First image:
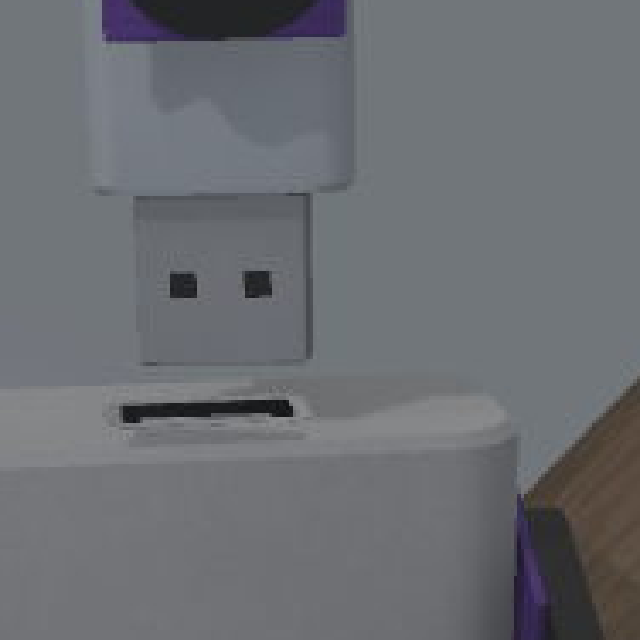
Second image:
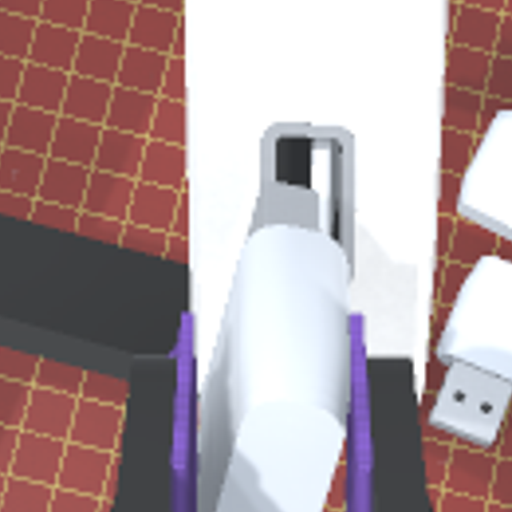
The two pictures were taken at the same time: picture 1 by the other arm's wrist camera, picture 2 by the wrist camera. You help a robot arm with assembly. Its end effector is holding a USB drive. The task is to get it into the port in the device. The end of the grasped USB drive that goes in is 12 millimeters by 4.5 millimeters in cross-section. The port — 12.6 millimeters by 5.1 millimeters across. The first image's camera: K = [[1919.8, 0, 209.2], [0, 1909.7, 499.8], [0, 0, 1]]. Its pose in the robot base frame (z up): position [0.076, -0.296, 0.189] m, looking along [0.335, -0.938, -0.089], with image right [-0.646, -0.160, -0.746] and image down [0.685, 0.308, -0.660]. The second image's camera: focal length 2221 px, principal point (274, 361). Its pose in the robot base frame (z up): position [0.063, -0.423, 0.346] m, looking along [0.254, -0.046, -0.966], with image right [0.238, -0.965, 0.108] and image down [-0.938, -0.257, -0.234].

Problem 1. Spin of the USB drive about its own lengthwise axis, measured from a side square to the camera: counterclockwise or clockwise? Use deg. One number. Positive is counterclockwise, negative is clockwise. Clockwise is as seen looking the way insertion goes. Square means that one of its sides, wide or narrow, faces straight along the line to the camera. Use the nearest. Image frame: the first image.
-8.9

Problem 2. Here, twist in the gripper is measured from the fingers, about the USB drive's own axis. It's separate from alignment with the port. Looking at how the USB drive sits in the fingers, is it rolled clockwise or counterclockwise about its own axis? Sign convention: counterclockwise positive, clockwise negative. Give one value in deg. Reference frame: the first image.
-13.7

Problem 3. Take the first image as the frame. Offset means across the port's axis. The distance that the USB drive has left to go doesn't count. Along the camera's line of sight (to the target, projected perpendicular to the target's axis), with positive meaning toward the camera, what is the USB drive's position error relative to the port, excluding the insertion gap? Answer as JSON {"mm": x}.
{"mm": 2.2}

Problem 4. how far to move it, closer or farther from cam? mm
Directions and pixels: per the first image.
farther, 2.2 mm

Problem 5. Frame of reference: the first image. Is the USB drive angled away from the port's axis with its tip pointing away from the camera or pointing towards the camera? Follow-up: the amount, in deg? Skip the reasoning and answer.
towards, 5.9°

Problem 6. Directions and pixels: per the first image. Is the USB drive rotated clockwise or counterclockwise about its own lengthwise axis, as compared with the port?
clockwise

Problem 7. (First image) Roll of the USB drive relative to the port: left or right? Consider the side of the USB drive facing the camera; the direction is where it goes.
left
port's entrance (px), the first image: (206, 411)
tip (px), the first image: (227, 360)
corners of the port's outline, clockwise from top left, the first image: (119, 405), (288, 398), (296, 416), (122, 423)
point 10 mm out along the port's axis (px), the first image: (203, 277)
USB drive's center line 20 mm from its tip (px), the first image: (220, 76)
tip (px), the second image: (272, 249)
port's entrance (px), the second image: (307, 208)
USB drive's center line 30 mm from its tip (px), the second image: (271, 478)
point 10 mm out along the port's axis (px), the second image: (295, 273)
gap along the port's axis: 0.43 cm
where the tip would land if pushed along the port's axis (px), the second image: (277, 222)
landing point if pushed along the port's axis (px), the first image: (228, 418)
